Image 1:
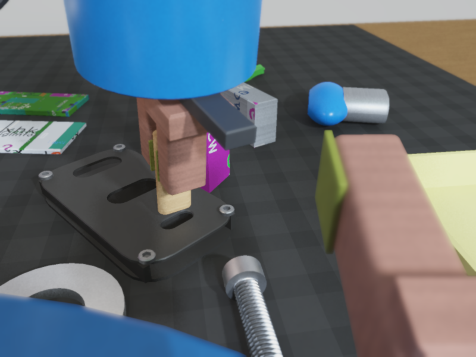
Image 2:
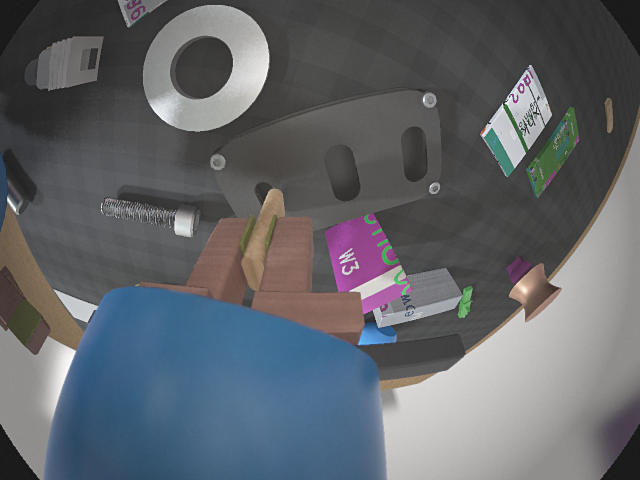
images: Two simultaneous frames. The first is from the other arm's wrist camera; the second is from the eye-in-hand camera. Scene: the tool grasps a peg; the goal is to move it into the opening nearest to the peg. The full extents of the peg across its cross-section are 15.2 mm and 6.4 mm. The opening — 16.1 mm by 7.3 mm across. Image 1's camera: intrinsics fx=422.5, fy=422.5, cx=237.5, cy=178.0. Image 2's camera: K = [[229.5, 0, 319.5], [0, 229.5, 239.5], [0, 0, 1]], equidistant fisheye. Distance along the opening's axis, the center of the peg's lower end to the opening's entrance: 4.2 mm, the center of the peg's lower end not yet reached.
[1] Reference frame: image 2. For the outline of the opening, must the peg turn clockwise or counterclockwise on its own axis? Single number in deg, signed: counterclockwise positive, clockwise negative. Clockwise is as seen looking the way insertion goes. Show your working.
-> Across its leading end, its midline runs from [269, 204] to [284, 204]
Matched to the opening, that would run from [269, 206] to [283, 202]
So it's rolled about 15° clockwise
Final answer: 15
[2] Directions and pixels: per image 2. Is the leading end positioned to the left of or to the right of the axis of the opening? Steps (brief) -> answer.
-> Leading end at [276, 204], opening at [268, 198]
Gap along the axis ≈ 4.2 mm
Pushed straight in, it lands at [276, 199]
Its miss has a component of 8.7 px right
Scale that way ≈ 2.29 px/mm
Offset = 8.7 / 2.29 = 3.8 mm
Final answer: Right
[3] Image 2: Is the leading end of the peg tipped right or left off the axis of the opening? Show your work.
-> Leading end at [276, 204]
30 mm back along its center line: [261, 253]
If it were straight, that would be at [274, 253]
The difference has a component of 12.5 px left
At about 3.13 px/mm, that's 12.5 / 3.13 = 4.0 mm
Its rear end leans asin(4.0 / 30) = 8° that way, so its leading end points right
Final answer: Right
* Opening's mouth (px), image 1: [176, 219]
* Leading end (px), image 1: [174, 206]
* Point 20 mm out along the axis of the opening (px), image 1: [173, 180]
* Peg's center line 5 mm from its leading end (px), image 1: [174, 198]
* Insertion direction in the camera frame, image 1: [0.00, 0.86, 0.52]
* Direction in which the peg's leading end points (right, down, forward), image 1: [-0.06, 0.79, 0.61]
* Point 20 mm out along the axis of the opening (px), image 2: [264, 226]
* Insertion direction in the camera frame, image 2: [-0.13, -0.64, 0.76]
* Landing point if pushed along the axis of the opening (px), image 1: [175, 214]
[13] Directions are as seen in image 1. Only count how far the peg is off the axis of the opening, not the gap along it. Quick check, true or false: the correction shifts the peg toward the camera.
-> True
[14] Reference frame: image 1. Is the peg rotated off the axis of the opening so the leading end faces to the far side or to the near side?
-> Far side
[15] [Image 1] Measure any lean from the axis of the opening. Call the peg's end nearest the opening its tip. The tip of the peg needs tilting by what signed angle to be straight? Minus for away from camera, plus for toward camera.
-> +7°
